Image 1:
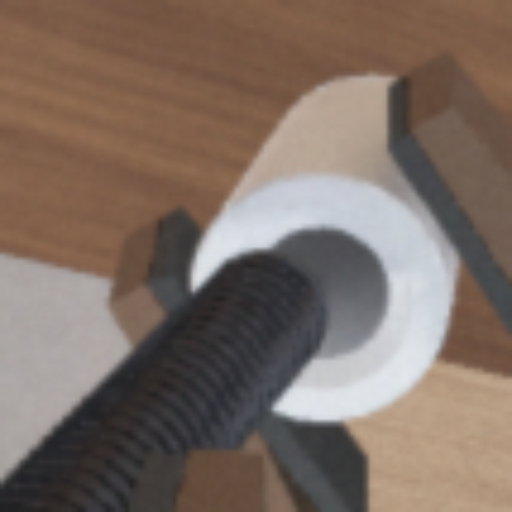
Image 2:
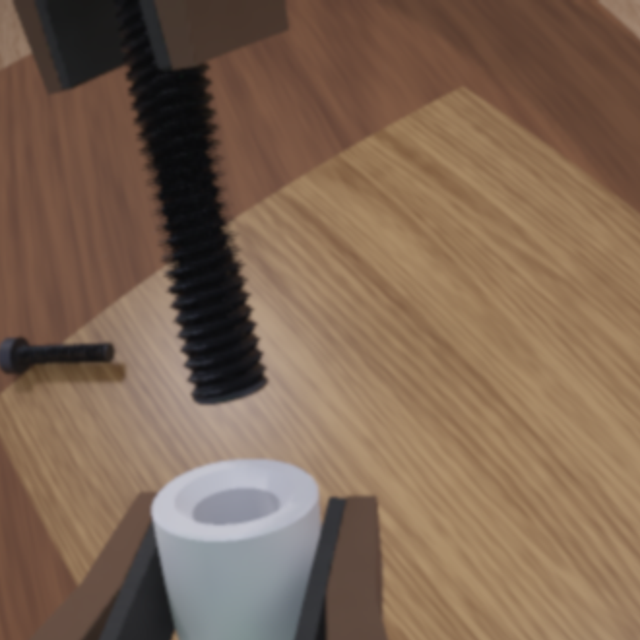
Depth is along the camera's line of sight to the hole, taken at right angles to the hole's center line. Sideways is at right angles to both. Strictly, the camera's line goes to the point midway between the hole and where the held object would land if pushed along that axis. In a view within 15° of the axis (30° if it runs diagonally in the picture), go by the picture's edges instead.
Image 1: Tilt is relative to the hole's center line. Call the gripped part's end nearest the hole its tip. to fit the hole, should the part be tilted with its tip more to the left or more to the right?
left
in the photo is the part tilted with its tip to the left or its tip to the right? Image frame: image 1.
right
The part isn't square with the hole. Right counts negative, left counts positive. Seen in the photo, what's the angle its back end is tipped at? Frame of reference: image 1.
8°
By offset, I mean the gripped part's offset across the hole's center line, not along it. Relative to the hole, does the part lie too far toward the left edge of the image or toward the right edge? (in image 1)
It lies too far toward the left edge.
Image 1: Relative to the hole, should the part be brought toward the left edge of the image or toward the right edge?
It should be brought toward the right edge.
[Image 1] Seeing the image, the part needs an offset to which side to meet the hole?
The right
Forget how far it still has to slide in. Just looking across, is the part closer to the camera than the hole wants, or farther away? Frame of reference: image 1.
closer
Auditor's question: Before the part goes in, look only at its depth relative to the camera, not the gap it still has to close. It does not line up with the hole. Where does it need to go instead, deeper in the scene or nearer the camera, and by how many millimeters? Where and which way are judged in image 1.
Deeper in the scene, 1.9 mm
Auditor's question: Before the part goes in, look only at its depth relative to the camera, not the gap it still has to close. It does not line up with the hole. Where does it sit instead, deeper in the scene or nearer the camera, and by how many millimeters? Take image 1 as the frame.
Nearer the camera, 1.9 mm
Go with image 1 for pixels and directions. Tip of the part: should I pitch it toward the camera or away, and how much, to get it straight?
Away, 6°
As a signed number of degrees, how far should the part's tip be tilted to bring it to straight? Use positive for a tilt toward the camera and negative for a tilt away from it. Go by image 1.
-6°
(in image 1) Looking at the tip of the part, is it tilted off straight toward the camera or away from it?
Toward
